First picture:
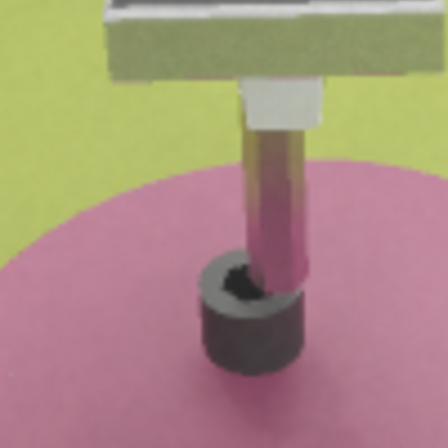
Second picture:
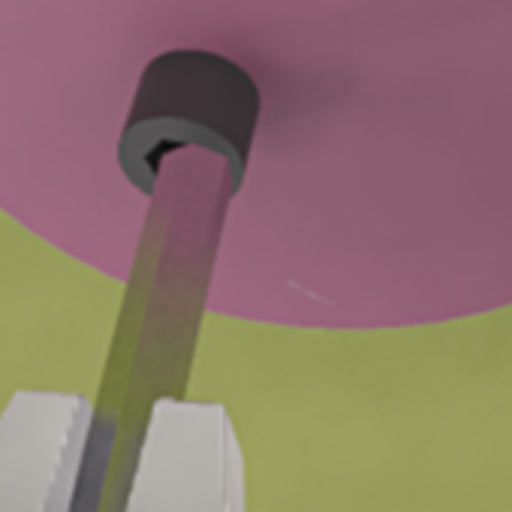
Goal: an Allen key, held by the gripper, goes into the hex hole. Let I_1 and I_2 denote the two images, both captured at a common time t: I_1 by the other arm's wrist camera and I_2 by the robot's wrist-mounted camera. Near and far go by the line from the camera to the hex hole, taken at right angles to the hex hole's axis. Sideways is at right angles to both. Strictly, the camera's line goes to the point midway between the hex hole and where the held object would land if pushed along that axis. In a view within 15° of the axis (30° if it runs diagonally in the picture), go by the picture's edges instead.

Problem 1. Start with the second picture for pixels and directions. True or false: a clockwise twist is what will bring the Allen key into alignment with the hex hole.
False
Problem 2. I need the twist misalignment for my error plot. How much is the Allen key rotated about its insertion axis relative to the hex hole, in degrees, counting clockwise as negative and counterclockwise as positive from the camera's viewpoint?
-16°
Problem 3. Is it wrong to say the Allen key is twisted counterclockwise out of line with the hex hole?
Yes
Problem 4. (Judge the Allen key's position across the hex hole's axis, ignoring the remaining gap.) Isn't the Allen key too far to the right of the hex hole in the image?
Yes
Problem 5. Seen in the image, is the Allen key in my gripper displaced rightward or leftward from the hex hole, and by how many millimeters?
Rightward, 2 mm
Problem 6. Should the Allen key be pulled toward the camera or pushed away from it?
pushed
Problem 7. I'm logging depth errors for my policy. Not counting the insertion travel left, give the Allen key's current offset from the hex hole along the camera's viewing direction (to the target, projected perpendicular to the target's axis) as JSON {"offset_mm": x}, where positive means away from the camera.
{"offset_mm": -4}
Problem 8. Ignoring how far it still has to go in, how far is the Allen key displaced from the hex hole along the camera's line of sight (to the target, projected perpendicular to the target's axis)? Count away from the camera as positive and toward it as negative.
-4 mm
